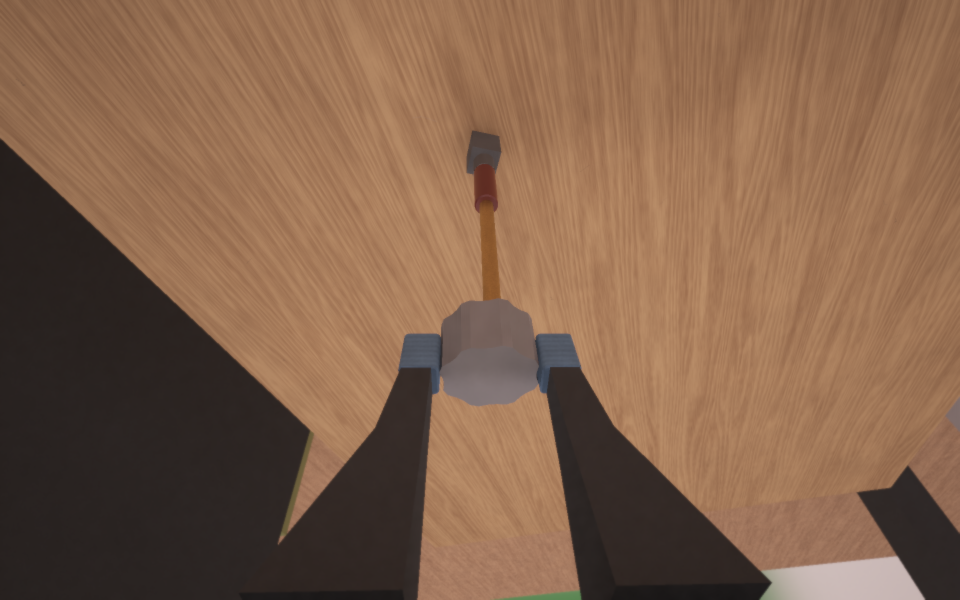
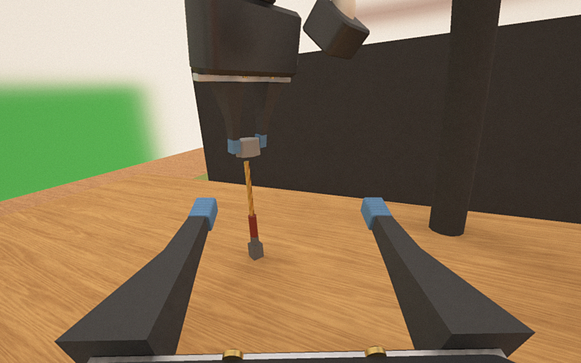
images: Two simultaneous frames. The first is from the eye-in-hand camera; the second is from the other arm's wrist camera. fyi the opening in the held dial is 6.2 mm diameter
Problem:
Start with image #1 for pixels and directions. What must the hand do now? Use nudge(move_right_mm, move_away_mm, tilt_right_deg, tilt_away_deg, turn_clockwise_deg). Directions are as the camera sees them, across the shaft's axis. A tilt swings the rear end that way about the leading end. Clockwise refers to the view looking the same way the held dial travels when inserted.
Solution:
nudge(2.1, 2.4, 0, -1, 0)
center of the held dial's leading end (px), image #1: (487, 330)
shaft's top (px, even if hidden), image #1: (493, 317)
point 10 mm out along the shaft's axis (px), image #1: (494, 341)
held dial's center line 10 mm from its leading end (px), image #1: (488, 356)
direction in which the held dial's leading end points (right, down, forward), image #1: [-0.03, -0.69, 0.72]
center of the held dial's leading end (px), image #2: (248, 154)
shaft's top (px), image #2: (246, 161)
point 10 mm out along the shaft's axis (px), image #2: (245, 152)
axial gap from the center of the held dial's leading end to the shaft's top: 7.5 mm
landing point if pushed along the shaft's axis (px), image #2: (249, 161)
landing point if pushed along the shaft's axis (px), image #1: (486, 312)
